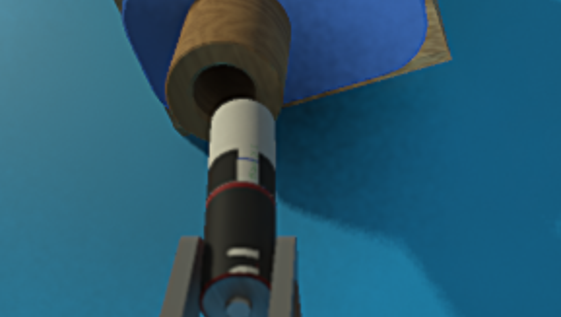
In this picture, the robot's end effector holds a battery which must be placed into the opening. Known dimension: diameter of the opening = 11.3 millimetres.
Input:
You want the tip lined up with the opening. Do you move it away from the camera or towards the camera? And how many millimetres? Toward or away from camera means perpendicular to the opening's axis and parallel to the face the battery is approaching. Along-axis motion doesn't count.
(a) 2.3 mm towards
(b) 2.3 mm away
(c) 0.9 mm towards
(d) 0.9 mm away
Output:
b
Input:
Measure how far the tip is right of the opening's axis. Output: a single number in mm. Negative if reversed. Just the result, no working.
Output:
4.2
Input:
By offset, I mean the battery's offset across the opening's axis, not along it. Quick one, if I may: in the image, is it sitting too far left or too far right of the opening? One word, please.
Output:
right
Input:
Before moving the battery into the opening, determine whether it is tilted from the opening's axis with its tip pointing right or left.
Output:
Left
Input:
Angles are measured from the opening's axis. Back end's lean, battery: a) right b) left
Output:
a
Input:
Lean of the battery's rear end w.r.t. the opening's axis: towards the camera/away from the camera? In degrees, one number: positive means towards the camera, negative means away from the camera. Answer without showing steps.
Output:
-2
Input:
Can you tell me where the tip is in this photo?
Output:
(243, 125)
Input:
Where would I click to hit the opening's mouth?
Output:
(224, 94)
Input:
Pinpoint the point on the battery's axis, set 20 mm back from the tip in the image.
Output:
(241, 196)
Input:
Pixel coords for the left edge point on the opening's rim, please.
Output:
(192, 88)
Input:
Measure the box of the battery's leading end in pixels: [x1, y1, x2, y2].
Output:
[212, 99, 273, 150]
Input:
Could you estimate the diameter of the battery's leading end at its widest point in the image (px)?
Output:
61
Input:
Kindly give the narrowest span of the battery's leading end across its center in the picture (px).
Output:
51
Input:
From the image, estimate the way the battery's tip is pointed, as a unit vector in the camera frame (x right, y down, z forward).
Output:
[-0.08, -0.53, 0.84]
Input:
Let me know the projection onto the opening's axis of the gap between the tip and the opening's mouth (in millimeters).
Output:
12.8
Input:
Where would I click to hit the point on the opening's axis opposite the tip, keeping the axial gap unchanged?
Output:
(215, 131)
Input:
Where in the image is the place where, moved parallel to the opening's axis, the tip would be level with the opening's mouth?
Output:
(249, 88)
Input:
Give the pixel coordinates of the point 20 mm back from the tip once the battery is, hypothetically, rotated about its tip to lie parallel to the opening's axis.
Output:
(230, 191)
